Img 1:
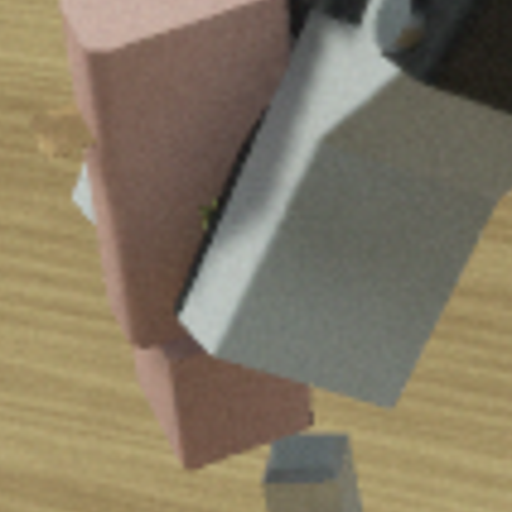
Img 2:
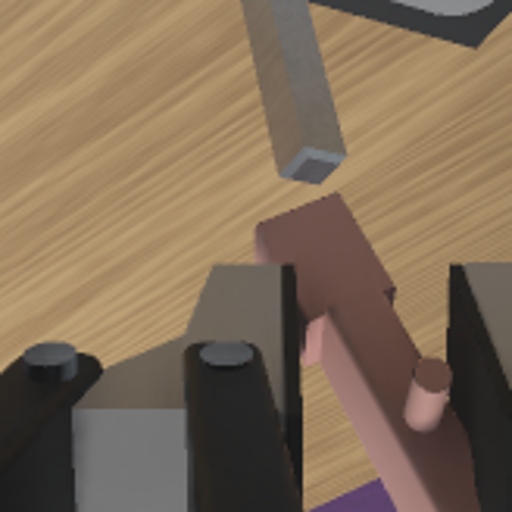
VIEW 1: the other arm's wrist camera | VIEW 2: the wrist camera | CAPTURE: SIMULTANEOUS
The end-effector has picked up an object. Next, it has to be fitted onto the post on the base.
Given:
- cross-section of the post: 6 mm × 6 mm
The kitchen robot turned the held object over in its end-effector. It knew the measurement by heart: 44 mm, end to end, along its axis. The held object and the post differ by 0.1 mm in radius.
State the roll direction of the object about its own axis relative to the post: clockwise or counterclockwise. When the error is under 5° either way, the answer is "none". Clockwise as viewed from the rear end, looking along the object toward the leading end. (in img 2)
counterclockwise

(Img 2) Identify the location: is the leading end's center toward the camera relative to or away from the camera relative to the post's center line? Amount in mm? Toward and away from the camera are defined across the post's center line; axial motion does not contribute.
4.1 mm away

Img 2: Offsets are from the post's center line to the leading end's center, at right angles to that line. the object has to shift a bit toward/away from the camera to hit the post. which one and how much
toward, 4.1 mm

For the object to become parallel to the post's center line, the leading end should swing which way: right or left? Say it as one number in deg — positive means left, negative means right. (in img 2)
-15

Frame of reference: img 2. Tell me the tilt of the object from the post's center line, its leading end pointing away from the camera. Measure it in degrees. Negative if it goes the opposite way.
-3
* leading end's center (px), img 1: (225, 402)
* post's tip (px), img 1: (303, 450)
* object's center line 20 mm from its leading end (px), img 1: (203, 229)
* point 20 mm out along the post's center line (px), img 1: (263, 236)
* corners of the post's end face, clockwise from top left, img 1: (280, 433), (335, 432), (327, 467), (271, 468)
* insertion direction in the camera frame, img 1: [0.17, 0.84, 0.52]
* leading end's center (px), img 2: (295, 231)
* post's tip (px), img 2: (314, 171)
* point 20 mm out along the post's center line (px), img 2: (350, 326)
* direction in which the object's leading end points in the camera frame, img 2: [-0.42, -0.70, 0.58]
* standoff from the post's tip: 4.7 mm
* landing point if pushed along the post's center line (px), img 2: (288, 197)
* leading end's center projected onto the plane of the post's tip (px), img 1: (234, 450)
